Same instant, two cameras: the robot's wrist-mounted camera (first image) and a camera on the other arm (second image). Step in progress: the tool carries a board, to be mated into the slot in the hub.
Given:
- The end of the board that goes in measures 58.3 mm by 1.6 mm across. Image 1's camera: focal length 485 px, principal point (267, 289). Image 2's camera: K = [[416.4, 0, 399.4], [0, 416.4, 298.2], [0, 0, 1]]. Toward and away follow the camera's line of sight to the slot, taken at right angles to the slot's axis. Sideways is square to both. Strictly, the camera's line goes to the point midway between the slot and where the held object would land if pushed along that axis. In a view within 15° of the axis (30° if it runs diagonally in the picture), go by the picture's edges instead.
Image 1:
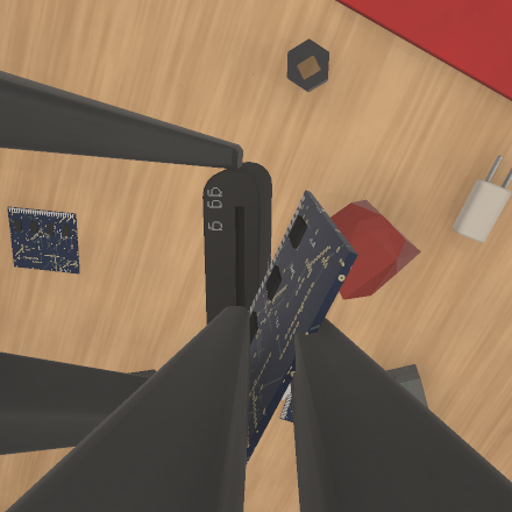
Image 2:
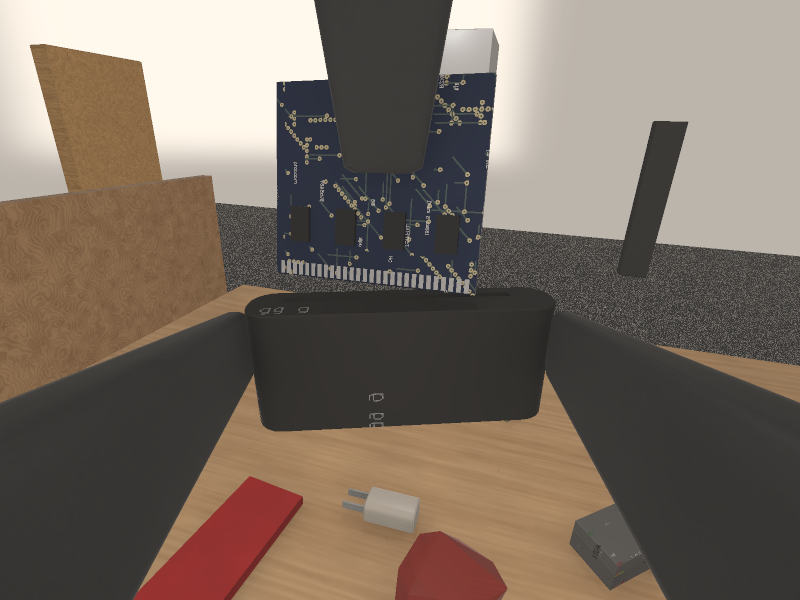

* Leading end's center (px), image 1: (263, 286)
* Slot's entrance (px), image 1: (240, 308)
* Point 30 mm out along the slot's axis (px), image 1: (219, 354)
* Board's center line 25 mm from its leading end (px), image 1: (269, 326)
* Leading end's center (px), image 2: (369, 283)
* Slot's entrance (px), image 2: (399, 296)
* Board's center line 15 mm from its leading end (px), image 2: (371, 228)
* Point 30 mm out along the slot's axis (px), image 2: (399, 179)
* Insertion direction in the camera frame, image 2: [0.00, 0.93, 0.38]
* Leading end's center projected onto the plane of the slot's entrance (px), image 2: (369, 288)
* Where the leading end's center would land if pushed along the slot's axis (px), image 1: (263, 284)
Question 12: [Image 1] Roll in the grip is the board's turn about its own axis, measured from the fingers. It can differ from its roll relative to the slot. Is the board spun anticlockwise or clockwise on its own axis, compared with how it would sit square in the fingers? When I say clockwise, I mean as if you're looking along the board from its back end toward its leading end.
Clockwise
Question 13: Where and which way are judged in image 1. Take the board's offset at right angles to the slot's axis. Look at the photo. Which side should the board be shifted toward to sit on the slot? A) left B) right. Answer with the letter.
A
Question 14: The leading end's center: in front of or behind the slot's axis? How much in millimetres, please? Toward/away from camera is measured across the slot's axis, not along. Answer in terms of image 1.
10 mm in front
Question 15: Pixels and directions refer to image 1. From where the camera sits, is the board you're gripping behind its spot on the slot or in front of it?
In front
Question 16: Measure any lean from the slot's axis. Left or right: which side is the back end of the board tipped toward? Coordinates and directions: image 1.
Right
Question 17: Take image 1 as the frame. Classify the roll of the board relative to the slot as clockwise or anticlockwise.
Clockwise
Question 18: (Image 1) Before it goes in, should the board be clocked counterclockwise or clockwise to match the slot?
counterclockwise
